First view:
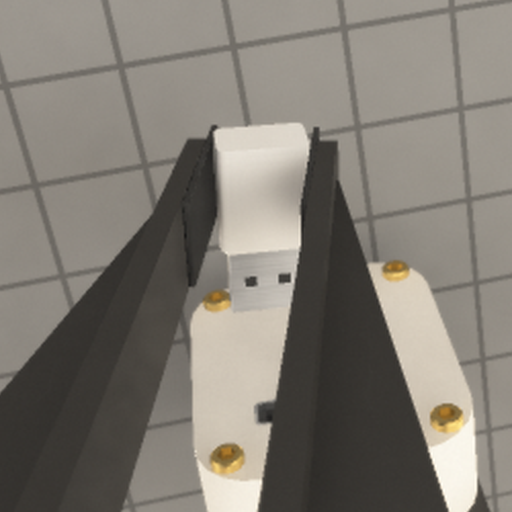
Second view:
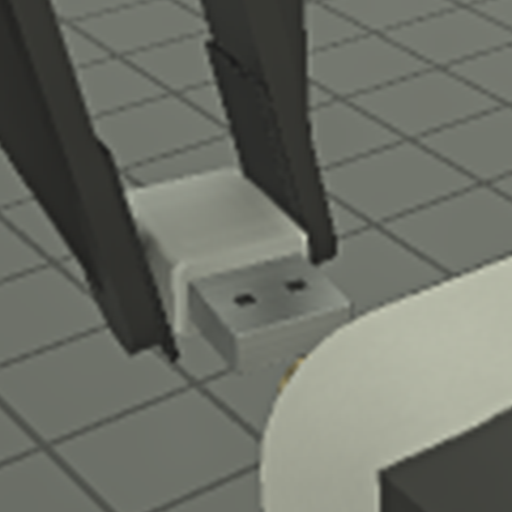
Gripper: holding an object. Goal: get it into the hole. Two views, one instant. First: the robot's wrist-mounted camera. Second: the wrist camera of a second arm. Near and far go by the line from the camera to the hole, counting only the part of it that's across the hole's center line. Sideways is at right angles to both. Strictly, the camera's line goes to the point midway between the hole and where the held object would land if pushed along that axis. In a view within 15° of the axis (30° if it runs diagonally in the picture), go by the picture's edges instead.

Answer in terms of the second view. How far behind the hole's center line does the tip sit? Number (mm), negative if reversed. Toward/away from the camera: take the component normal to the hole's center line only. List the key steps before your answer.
The second view: tip at x=295, y=339, hole at x=441, y=440
The first view: tip at x=267, y=302, hole at x=293, y=407
Let g be the gap along the axis, d the offset away from the second view's camera, and s the offset downward in the second view
s ≈ 1.2 mm
In the second view it looks 16.9 mm out along the axis: 0.72 g - 0.69 d = 16.9
In the first view it looks 17.2 mm out along the axis: 0.77 g + 0.51 d + 0.39 s = 17.2
Solving: g = 22.4 mm, d = -1.1 mm
=> -1.1
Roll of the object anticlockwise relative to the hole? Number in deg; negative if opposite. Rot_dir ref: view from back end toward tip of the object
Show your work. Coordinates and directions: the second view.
Across its tip, its midline runs from x=235, y=357 to x=353, y=322
Matched to the hole, that would run from x=235, y=359 to x=353, y=320
So it's rolled about 2° anticlockwise
=> 2
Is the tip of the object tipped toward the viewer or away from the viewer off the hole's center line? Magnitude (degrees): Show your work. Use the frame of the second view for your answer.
Tip at x=295, y=339
20 mm back along its center line: x=214, y=251
If it were straight, that would be at x=196, y=257
The difference has a component of 8.6 px away from the viewer
At about 7.73 px/mm, that's 8.6 / 7.73 = 1.1 mm
Its back end leans asin(1.1 / 20) = 3° that way, so its tip points toward the viewer
=> 3 degrees toward
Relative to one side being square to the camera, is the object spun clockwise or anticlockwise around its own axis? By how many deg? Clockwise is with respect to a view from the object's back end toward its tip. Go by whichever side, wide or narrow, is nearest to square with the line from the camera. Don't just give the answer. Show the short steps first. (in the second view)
Across its tip, its midline runs from x=235, y=357 to x=353, y=322
Square to the camera, that would run from x=246, y=384 to x=343, y=296
So it's rolled about 33° anticlockwise
=> 33 degrees anticlockwise
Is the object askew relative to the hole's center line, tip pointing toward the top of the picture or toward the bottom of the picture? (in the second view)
Down
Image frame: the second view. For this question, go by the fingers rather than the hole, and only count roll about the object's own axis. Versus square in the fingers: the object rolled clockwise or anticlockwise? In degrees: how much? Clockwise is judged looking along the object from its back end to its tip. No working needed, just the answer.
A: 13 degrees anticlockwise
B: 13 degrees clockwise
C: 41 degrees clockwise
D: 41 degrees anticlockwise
A
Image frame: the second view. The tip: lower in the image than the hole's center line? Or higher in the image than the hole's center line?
Lower
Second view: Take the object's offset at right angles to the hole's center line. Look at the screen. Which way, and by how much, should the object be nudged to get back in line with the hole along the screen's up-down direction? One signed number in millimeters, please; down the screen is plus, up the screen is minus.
-1.2 mm
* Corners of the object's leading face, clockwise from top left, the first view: x=229, y=298, x=302, y=290, x=306, y=305, x=231, y=314
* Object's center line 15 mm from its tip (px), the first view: x=264, y=221
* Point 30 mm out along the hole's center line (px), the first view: x=271, y=261
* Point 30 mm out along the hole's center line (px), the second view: x=270, y=301
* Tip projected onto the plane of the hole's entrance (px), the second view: x=426, y=447
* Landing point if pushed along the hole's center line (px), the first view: x=284, y=409
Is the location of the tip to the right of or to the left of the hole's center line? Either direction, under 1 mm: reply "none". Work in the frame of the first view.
Left
